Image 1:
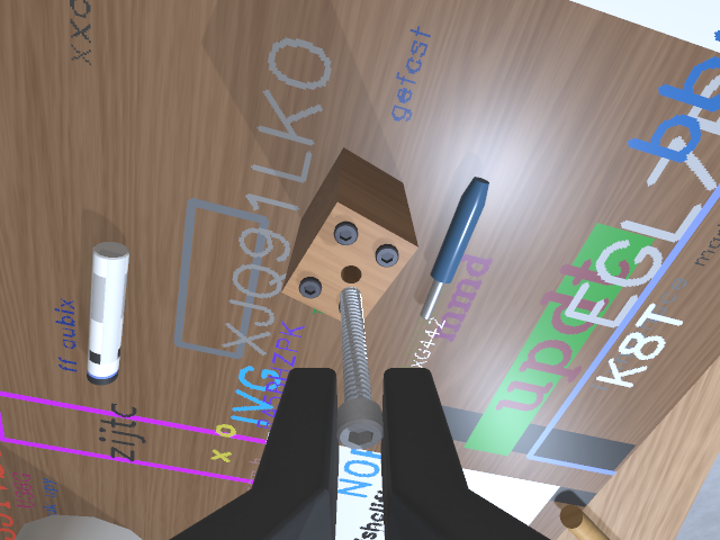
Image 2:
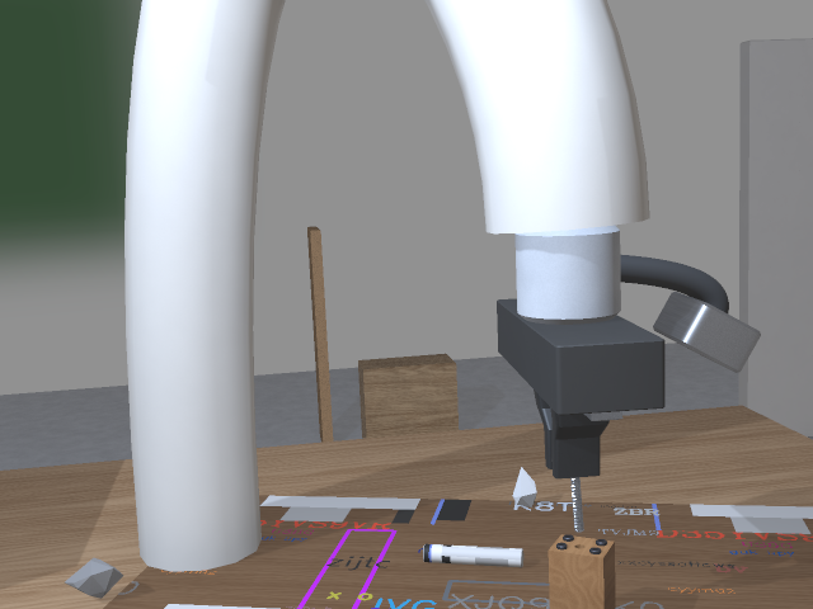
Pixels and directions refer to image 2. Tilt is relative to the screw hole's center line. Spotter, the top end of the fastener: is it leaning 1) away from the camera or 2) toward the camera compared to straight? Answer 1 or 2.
2
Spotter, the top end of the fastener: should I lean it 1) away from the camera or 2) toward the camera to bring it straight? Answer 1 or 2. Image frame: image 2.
1
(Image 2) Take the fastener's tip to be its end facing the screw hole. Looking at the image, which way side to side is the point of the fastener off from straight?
Right
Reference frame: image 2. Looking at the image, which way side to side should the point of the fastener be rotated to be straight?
Left
